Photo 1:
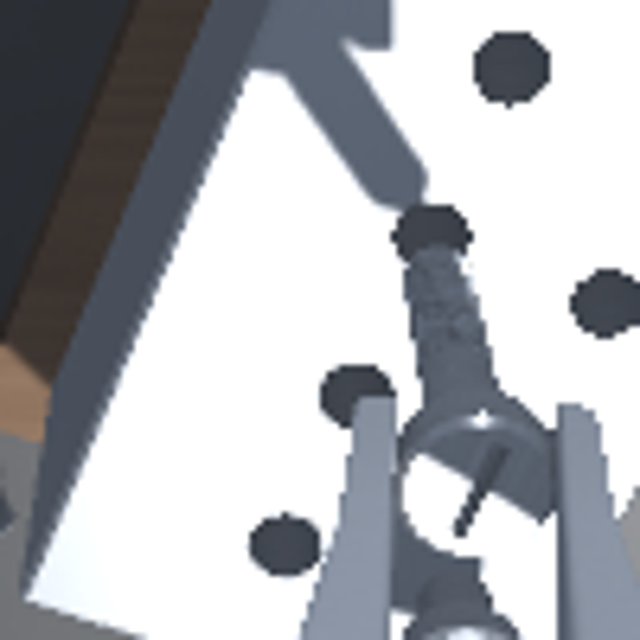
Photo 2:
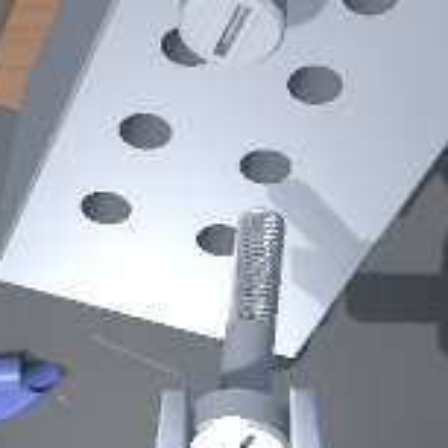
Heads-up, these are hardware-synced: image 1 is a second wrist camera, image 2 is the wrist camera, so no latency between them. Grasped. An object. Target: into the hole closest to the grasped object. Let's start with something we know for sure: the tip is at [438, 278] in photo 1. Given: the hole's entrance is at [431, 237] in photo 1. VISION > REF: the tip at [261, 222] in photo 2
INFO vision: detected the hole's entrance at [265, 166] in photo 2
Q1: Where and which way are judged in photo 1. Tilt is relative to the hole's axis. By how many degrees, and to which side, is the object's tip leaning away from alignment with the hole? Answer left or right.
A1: 2 degrees, left
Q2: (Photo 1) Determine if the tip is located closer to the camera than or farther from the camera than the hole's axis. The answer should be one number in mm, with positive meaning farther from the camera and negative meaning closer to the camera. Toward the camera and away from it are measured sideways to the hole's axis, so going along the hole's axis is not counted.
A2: -0.5
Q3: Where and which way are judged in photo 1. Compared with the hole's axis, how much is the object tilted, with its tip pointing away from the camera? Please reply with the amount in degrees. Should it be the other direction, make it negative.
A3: 0
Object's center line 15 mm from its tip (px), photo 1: [459, 387]
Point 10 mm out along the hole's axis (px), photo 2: [261, 240]
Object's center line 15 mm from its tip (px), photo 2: [249, 341]
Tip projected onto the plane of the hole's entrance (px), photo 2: [264, 169]
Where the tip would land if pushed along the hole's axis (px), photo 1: [433, 230]
